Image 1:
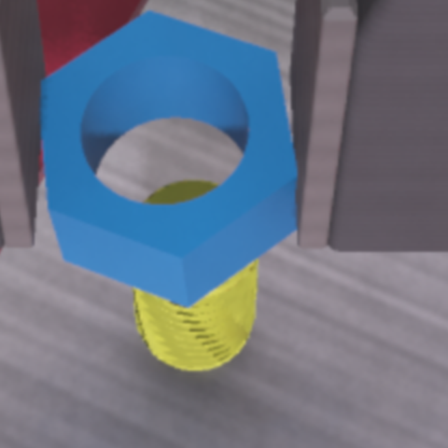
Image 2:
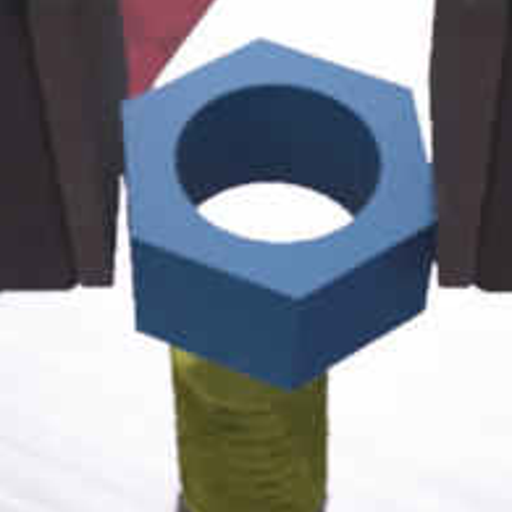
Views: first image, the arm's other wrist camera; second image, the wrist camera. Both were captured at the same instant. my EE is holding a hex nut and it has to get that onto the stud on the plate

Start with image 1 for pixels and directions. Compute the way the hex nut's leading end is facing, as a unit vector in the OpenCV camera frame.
[0.07, 0.49, 0.87]
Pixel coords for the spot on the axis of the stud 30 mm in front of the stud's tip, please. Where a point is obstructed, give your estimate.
(191, 16)
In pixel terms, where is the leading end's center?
(172, 186)
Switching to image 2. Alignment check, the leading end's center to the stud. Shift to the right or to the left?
left
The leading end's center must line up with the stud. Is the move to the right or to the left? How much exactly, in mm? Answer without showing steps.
1.4 mm left
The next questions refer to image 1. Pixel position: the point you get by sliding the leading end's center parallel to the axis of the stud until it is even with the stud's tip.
(174, 232)
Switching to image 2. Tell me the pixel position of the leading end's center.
(272, 258)
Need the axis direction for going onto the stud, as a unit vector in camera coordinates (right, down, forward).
[0.01, 0.68, 0.74]
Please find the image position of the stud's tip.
(249, 335)
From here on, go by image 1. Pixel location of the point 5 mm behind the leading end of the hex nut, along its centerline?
(168, 153)
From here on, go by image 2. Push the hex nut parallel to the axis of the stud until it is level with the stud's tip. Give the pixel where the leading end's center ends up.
(273, 339)
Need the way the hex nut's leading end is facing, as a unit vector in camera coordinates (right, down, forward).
[-0.04, 0.67, 0.74]
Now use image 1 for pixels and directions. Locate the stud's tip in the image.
(193, 235)
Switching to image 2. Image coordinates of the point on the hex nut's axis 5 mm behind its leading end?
(275, 201)
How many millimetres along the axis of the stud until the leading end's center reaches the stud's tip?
7.7 mm
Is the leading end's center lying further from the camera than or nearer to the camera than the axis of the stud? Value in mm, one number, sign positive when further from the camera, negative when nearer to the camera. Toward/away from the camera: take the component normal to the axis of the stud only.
-0.3
